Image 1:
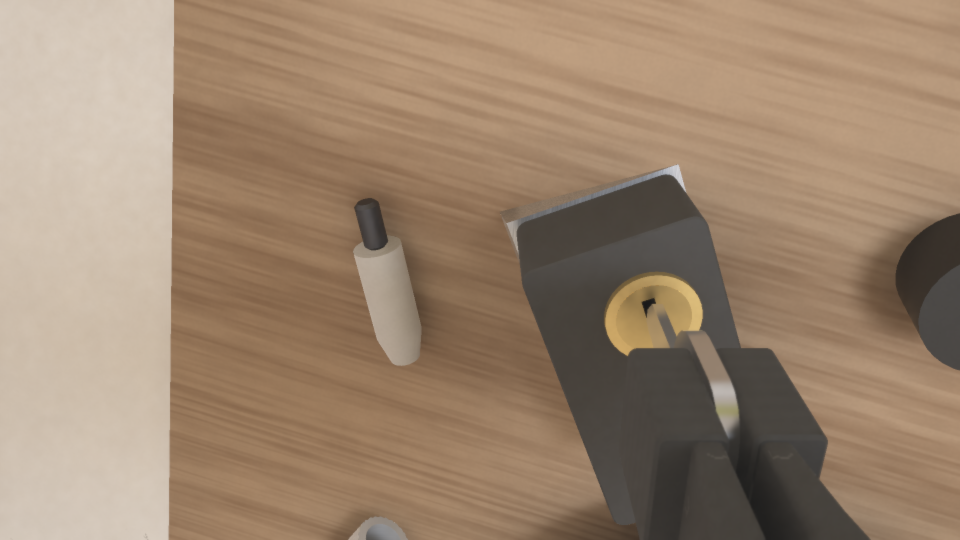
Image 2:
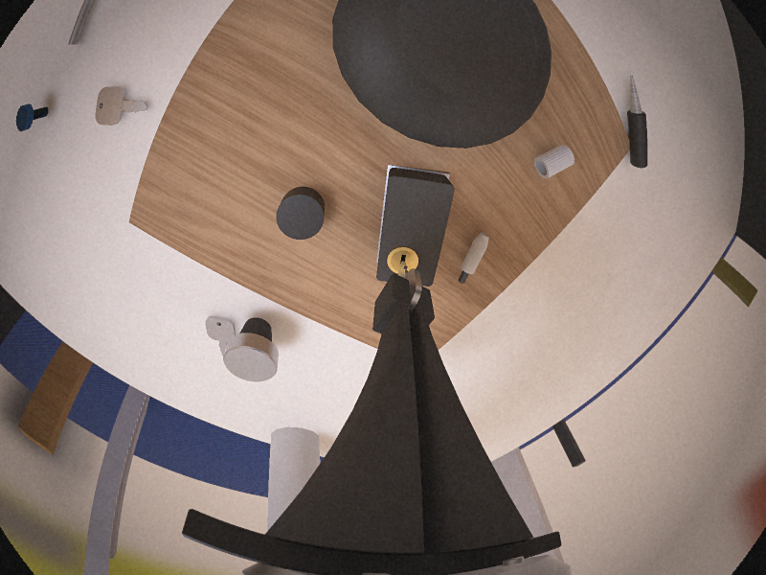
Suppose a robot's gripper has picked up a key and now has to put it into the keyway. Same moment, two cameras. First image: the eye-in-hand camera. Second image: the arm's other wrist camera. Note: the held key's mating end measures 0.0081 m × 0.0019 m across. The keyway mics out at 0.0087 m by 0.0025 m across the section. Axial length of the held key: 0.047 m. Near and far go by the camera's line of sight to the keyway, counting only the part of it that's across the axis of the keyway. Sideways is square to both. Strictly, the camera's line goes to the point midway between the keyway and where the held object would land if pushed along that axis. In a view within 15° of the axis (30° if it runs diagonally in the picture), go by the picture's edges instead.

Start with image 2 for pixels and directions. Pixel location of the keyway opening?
(402, 261)
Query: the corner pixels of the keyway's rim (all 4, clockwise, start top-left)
(401, 254), (406, 254), (403, 267), (399, 267)
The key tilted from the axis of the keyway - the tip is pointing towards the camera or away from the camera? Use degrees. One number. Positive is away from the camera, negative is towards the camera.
+1
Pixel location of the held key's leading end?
(402, 262)
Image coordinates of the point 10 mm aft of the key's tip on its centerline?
(403, 271)
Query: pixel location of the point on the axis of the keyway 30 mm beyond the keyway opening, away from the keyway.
(403, 291)
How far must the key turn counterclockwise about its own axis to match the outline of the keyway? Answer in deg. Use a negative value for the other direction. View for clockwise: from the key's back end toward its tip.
+20
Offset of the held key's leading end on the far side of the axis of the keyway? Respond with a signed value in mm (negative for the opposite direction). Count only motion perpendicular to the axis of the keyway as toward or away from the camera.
+1.0
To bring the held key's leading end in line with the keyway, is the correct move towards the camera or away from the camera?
towards
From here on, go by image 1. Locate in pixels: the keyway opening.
(653, 319)
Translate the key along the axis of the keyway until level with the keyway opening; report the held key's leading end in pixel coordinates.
(651, 314)
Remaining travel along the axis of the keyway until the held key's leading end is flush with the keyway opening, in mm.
0.2 mm
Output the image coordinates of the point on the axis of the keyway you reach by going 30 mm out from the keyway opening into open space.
(693, 414)
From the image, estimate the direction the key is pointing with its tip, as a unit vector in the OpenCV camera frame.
[0.00, -0.44, 0.90]
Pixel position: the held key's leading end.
(652, 315)
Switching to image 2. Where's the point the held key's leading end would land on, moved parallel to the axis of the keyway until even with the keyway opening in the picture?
(402, 262)
